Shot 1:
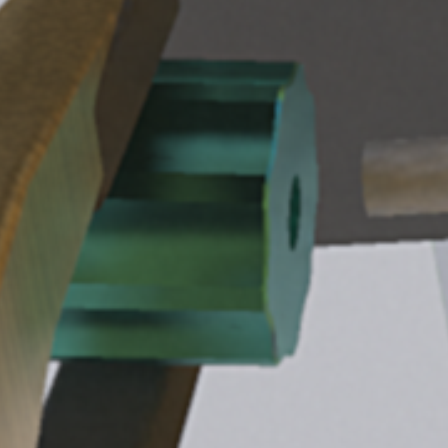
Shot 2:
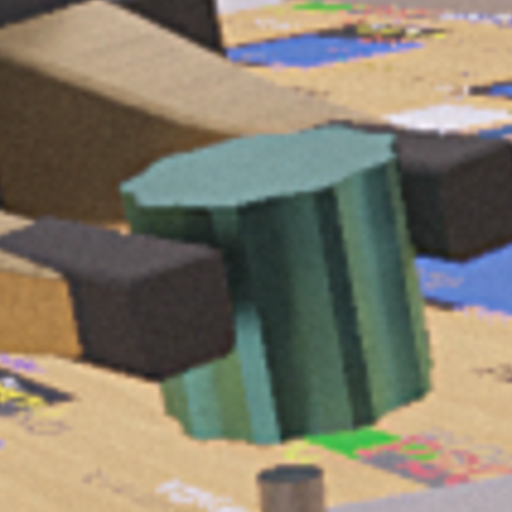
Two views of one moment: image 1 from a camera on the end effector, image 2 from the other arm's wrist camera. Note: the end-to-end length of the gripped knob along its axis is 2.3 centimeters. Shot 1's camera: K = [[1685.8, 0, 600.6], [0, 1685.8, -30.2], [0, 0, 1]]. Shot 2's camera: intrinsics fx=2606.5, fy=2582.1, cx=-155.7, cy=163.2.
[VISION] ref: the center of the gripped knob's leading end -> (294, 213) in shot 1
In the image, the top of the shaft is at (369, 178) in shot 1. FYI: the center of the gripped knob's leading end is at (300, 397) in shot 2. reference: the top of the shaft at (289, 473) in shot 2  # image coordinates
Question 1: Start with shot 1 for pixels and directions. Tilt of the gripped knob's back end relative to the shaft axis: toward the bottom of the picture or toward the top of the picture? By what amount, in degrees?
Up, 4°
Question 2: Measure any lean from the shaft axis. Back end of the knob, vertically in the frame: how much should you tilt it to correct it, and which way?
4°, down
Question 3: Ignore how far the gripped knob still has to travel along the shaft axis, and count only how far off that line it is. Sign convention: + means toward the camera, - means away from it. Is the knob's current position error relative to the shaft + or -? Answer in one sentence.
The error is -.
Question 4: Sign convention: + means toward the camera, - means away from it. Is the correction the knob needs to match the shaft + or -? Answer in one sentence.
The correction is +.
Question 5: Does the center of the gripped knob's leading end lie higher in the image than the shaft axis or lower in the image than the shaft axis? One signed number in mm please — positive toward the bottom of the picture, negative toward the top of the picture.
+2.6
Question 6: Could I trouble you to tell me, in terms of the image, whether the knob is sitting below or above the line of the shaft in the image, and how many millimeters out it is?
Below, 2.6 mm
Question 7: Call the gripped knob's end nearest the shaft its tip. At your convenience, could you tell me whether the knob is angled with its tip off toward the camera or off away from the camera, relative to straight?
Away
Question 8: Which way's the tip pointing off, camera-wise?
Away from the camera.
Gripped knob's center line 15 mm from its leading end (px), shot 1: (119, 208)
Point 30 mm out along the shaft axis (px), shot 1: (22, 197)
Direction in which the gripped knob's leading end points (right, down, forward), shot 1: [1.00, 0.03, 0.01]
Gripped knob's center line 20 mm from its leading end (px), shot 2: (264, 198)
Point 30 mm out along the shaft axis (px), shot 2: (260, 165)
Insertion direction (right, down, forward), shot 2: [0.12, 0.98, 0.16]
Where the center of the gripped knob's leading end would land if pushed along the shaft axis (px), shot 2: (307, 465)
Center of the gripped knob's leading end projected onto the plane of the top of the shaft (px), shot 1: (372, 208)
